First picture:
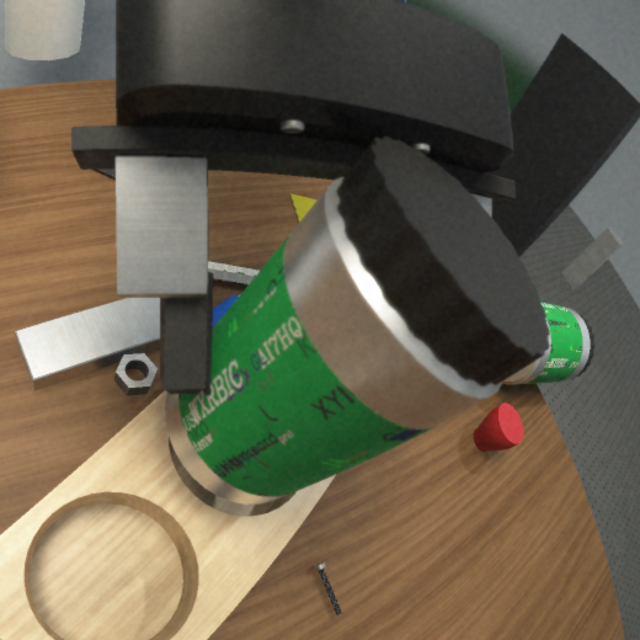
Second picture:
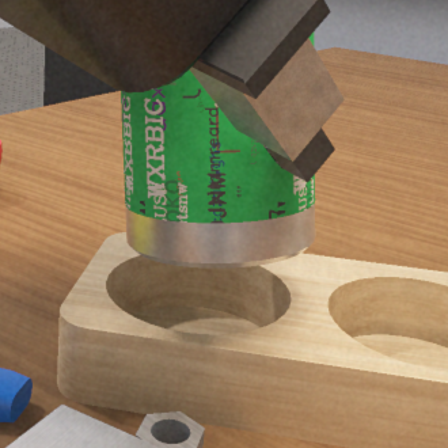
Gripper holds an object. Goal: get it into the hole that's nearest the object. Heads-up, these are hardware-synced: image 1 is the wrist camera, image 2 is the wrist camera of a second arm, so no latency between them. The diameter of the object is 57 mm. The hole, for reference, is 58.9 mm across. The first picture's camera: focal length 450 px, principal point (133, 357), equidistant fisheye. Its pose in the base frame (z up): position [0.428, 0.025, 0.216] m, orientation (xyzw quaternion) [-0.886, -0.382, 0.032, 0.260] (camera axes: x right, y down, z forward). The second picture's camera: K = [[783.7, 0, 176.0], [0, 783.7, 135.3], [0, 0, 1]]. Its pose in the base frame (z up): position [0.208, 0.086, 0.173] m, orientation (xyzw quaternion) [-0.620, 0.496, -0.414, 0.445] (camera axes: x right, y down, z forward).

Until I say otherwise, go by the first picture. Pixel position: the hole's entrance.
(242, 441)
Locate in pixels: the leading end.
(240, 424)
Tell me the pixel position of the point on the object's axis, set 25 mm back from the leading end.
(280, 394)
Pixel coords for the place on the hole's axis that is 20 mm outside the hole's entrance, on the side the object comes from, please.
(263, 422)
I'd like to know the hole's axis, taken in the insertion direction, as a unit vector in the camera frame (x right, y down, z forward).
[-0.14, 0.48, 0.86]
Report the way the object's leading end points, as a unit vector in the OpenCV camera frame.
[-0.30, 0.47, 0.83]
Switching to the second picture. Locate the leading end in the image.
(220, 242)
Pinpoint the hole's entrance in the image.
(198, 287)
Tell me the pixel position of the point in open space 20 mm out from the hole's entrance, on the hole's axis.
(203, 228)
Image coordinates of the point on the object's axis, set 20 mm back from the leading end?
(218, 177)
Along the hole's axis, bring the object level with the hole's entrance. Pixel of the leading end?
(215, 297)
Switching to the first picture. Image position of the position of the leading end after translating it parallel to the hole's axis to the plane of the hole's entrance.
(222, 441)
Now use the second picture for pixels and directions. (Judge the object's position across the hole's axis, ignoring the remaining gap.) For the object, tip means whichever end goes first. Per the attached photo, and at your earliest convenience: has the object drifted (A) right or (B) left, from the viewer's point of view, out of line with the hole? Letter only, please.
A
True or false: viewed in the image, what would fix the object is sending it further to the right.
False
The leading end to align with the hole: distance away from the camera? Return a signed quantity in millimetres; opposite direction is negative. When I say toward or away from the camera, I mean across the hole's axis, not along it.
+6
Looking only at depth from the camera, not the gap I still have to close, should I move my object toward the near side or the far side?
Toward the far side.
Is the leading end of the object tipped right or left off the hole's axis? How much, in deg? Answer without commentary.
6° right
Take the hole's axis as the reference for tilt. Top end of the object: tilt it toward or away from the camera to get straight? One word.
toward
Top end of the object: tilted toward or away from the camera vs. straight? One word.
away
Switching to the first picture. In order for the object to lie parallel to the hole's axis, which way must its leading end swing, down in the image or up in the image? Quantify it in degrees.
0°
